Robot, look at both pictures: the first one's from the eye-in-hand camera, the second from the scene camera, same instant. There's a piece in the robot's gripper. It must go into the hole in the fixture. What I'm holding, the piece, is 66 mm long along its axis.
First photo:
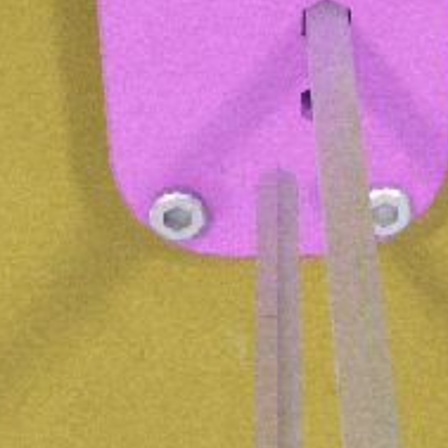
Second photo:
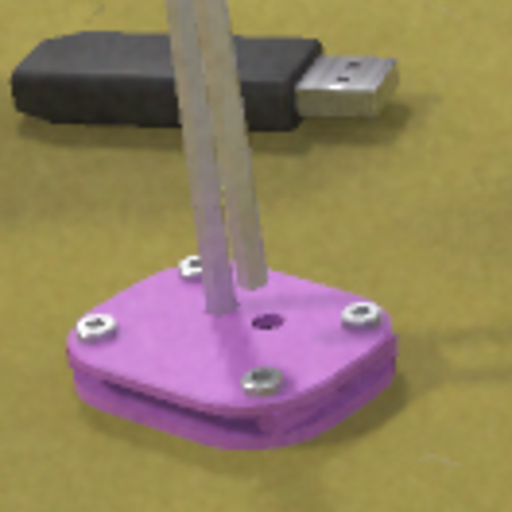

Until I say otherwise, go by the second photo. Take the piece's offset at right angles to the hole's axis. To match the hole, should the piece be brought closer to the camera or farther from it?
Farther
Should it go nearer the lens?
No
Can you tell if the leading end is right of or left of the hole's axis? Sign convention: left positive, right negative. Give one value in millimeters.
1.2
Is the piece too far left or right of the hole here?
left
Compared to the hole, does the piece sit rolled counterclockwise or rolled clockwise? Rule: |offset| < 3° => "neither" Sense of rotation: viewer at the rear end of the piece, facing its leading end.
neither
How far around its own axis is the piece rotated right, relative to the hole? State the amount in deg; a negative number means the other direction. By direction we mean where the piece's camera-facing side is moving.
0.1
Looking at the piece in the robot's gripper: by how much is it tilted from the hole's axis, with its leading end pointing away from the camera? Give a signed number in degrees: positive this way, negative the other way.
1.6
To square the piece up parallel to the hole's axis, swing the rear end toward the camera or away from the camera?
away
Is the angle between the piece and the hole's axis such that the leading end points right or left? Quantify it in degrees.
1.3° right
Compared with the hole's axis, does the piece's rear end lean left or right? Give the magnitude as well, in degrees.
1.3° left
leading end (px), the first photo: (277, 184)
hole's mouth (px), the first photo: (324, 104)
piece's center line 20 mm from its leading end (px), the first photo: (277, 347)
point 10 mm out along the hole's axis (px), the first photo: (331, 175)
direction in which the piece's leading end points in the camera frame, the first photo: [0.00, -0.72, 0.70]
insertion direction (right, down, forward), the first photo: [-0.04, -0.71, 0.70]
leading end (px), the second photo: (253, 284)
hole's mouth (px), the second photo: (268, 321)
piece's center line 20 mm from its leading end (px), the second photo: (230, 131)
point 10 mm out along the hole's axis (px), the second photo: (259, 247)
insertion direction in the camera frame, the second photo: [0.02, 0.90, 0.43]
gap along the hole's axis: 7.6 mm
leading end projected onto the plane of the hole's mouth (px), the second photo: (260, 340)
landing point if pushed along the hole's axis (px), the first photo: (274, 130)
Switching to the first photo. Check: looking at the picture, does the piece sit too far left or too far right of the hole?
Too far left
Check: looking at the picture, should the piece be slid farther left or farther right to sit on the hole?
Farther right
